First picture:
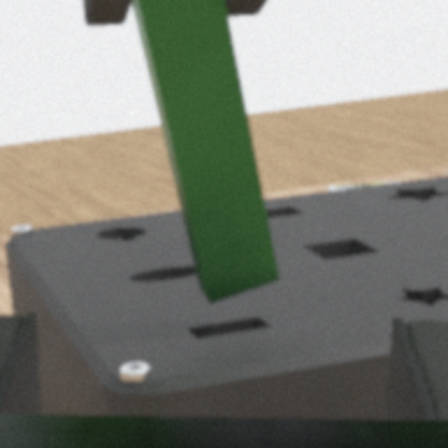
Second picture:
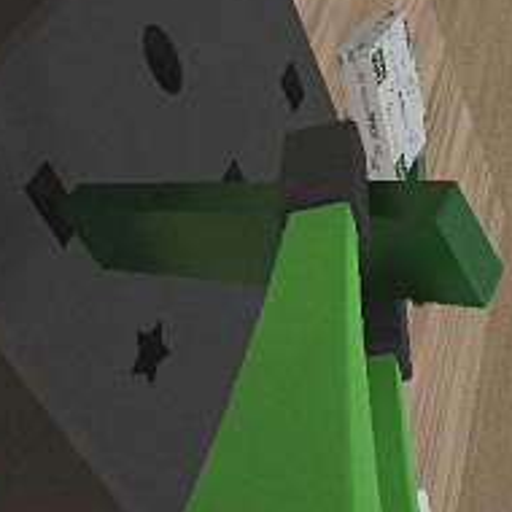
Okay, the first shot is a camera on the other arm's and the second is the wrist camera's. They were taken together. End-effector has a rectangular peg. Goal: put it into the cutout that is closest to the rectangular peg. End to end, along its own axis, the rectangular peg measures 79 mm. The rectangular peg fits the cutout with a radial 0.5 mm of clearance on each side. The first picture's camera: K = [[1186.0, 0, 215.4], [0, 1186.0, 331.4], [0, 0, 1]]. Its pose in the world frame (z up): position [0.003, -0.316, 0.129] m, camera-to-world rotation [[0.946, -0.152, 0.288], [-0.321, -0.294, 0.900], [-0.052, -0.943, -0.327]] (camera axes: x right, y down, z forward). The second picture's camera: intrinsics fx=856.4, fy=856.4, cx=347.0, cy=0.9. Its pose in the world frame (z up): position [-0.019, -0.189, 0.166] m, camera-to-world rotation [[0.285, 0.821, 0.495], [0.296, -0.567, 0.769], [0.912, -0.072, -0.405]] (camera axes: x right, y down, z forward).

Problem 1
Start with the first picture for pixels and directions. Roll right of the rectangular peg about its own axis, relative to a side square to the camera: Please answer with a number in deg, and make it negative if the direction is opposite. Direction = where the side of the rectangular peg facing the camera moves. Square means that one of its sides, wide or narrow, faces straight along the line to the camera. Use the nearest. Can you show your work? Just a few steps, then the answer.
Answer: Across its tip, its midline runs from (208, 297) to (271, 275)
Square to the camera, that would run from (206, 294) to (273, 279)
So it's rolled about 13° right
=> 13

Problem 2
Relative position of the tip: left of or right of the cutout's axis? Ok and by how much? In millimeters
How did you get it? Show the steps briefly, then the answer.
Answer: Tip at (240, 286), cutout at (228, 327)
Gap along the axis ≈ 9.0 mm
Pushed straight in, it lands at (242, 330)
Its miss has a component of 13.4 px right
Scale that way ≈ 5.11 px/mm
Offset = 13.4 / 5.11 = 2.6 mm
=> 2.6 mm right

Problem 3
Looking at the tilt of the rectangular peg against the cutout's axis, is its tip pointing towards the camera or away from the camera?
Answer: away

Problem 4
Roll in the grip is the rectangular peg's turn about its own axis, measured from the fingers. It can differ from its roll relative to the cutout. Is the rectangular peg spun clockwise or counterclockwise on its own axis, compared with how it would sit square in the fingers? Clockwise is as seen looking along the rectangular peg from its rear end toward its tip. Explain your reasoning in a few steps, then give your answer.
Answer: Across its tip, its midline runs from (208, 297) to (271, 275)
Square in the fingers, that would run from (207, 296) to (273, 277)
So it's rolled about 7° counterclockwise
=> counterclockwise

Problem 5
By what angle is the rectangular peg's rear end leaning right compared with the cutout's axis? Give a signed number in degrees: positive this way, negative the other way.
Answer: -8
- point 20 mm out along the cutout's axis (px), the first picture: (223, 228)
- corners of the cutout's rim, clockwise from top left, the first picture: (186, 328), (258, 316), (271, 326), (197, 339)
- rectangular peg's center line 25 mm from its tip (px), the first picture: (215, 171)
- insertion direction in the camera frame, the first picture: [0.05, 0.94, 0.33]
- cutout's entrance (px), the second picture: (55, 204)
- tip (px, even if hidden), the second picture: (89, 226)
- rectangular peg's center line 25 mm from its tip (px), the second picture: (180, 230)
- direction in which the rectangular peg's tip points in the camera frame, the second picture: [-0.76, 0.14, 0.64]
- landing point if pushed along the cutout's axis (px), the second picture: (49, 224)

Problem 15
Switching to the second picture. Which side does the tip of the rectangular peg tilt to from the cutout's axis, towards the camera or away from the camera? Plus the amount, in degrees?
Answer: 17° away

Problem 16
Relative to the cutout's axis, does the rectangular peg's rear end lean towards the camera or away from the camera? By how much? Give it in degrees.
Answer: 17° towards

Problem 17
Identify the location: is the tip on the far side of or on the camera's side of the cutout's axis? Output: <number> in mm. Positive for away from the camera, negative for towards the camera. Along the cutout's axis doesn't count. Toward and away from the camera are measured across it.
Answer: -0.7
